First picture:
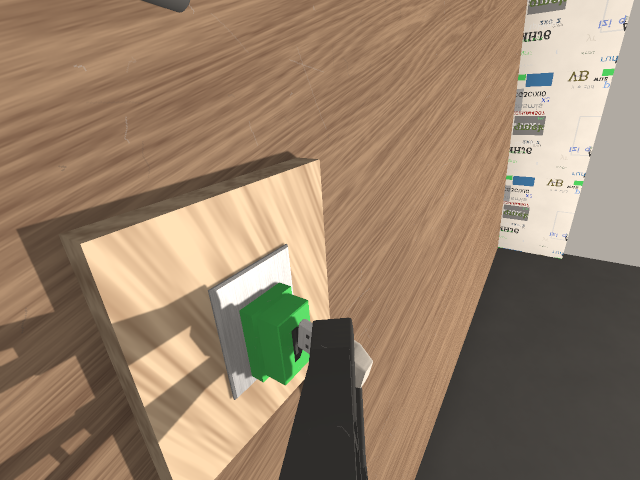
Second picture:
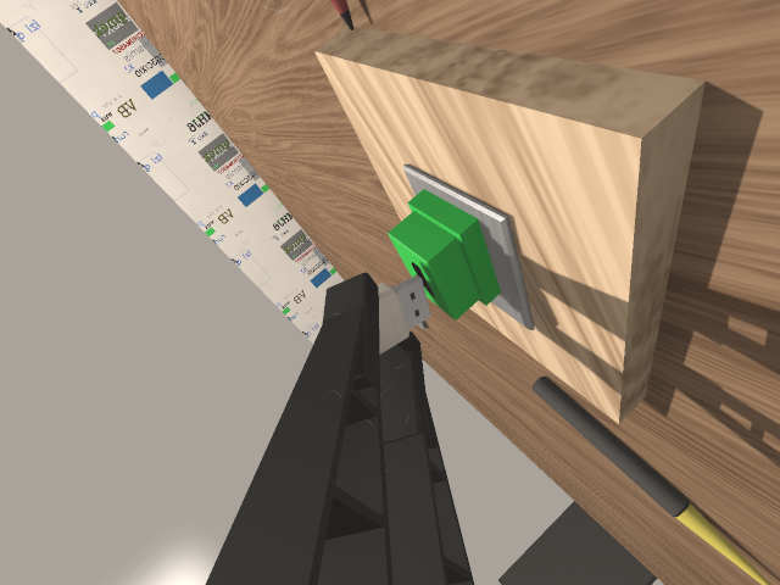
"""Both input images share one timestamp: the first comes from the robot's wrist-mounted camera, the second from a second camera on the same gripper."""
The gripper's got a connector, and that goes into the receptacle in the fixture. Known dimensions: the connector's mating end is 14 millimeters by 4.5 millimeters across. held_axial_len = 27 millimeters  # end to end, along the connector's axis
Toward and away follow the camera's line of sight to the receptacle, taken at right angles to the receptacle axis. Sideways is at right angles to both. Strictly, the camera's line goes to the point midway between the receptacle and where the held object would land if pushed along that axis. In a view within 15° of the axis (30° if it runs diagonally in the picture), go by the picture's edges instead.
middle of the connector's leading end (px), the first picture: (301, 331)
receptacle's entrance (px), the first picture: (297, 343)
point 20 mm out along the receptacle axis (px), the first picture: (343, 363)
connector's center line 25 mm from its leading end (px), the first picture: (360, 371)
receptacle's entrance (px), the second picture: (422, 278)
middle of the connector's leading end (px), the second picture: (422, 294)
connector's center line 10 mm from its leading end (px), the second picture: (394, 311)
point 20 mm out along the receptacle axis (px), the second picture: (368, 325)
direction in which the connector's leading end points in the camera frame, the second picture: [0.83, -0.46, 0.32]
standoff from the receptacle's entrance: 2.1 mm
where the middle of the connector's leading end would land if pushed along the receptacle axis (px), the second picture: (427, 290)
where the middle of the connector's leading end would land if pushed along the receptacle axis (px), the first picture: (297, 329)
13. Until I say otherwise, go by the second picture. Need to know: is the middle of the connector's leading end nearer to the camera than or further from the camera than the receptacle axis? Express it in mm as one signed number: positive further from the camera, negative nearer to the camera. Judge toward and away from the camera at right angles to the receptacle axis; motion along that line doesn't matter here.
5.0
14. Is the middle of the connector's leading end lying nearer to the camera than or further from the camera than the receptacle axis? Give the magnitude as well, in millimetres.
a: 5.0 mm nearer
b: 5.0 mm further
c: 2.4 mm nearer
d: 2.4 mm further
b
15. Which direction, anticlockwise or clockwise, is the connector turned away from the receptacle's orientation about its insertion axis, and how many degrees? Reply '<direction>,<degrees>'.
anticlockwise,9
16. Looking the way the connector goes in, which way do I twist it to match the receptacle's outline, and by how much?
Clockwise, 9°
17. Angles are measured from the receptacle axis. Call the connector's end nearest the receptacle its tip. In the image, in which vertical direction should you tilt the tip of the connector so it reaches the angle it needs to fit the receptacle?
Up
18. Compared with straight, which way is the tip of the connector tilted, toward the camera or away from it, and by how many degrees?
Away from the camera, 12°
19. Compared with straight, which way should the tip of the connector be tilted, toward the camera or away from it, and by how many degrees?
Toward the camera, 12°
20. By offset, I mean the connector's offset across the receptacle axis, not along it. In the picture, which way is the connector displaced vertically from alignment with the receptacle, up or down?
Down
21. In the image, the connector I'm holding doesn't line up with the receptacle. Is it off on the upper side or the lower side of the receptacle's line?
lower
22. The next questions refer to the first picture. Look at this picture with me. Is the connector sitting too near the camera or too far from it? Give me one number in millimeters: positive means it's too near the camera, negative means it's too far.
+4.1 mm
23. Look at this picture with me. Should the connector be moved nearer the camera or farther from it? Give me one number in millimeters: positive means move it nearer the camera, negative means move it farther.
-4.1 mm
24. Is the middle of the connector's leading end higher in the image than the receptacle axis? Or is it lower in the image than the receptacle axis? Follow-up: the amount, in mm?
higher, 4.4 mm
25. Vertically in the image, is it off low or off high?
High
